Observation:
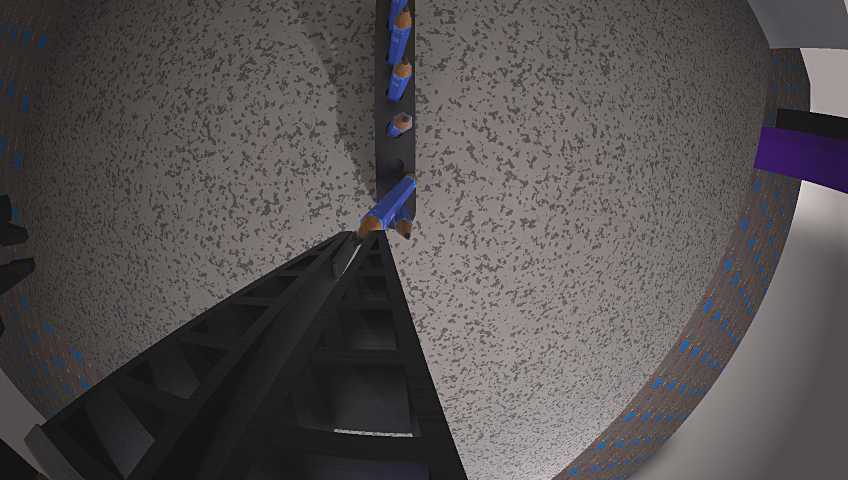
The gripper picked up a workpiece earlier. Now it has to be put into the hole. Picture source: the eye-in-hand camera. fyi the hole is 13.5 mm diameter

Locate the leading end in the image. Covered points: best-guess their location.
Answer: [411, 180]
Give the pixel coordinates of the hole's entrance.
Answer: [395, 166]
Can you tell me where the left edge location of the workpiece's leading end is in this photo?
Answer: [405, 180]
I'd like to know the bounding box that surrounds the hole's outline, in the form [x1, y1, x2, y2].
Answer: [386, 157, 404, 175]
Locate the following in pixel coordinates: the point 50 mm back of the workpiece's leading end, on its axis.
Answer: [396, 196]
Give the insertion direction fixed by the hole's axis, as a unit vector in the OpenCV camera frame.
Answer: [-0.15, -0.30, 0.94]
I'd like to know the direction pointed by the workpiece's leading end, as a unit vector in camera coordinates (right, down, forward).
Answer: [0.12, -0.37, 0.92]
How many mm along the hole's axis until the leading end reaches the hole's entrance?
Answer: Unclear when looking along the axis: about 0 to 22 mm. A side view would settle it.
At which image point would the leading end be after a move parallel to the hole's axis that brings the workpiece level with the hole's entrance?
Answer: [409, 178]
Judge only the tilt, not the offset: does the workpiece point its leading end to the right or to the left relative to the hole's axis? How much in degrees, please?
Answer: right, 15.6°
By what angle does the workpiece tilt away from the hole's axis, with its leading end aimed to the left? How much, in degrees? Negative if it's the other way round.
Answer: -15.6
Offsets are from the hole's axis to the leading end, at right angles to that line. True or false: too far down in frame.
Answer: True
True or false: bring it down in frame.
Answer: False
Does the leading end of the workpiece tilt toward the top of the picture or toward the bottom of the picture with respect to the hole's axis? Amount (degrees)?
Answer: up, 4.1°
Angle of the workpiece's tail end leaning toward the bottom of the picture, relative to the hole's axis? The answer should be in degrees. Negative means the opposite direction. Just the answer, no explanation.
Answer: 4.1
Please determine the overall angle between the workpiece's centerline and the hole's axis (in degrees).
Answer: 16.2°
